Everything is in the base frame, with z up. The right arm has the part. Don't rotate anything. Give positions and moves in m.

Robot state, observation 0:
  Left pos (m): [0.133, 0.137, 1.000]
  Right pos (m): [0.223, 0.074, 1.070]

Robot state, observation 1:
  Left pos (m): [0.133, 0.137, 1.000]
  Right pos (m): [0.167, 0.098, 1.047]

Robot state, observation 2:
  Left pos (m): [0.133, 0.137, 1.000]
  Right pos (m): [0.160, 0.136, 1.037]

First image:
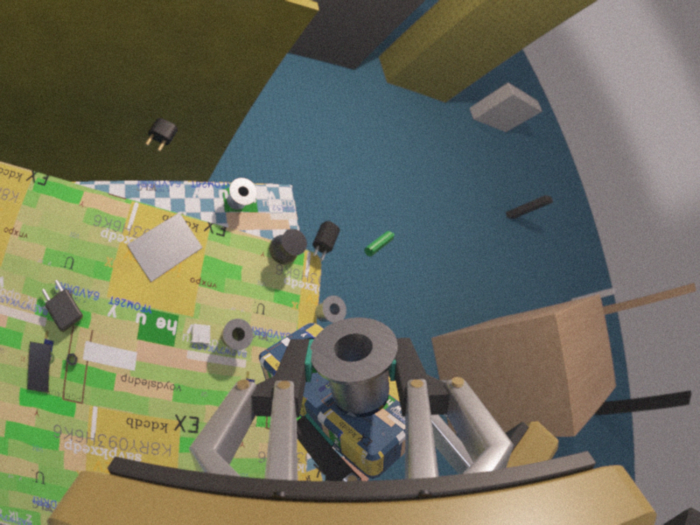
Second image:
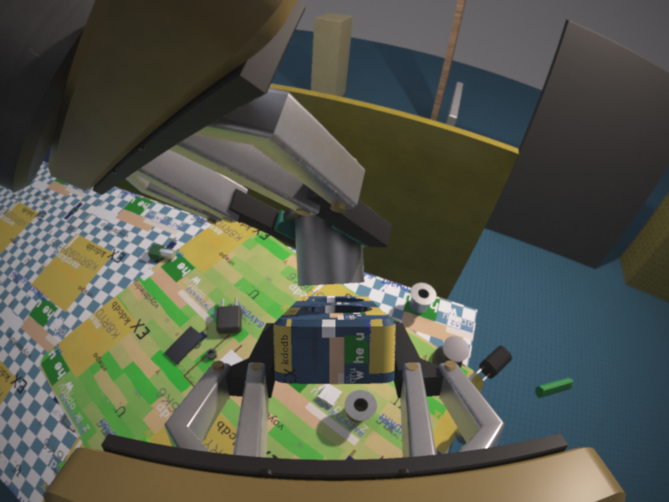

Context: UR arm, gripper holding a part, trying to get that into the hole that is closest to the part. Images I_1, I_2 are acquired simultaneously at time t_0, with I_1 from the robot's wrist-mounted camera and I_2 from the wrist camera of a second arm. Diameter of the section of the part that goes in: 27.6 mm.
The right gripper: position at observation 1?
[0.167, 0.098, 1.047]

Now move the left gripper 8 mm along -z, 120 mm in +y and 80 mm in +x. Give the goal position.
[0.213, 0.257, 0.992]
